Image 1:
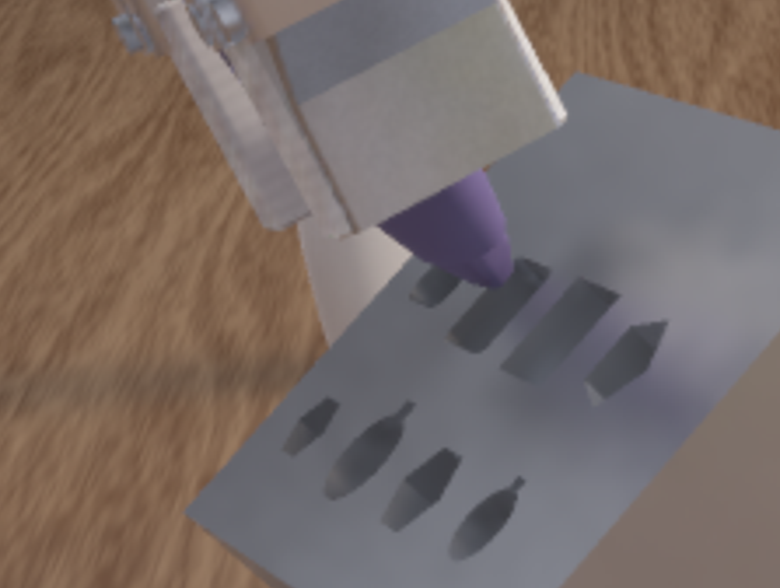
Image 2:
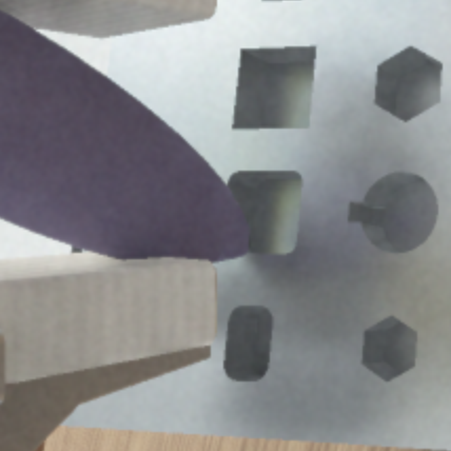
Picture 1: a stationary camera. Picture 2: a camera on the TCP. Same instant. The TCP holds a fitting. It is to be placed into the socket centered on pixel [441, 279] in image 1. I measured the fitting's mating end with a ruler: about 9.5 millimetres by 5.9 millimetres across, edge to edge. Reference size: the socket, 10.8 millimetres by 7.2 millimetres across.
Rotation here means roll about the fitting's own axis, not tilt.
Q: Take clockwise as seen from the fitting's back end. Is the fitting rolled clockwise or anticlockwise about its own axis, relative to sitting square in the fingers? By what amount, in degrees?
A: Anticlockwise, 16°

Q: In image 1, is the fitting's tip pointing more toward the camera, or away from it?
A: Away

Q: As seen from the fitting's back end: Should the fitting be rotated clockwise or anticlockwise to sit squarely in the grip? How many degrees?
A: Clockwise, 16°

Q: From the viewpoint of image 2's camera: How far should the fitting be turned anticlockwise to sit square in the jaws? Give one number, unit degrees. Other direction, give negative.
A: -16

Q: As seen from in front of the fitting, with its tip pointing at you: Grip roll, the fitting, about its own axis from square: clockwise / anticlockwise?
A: Clockwise
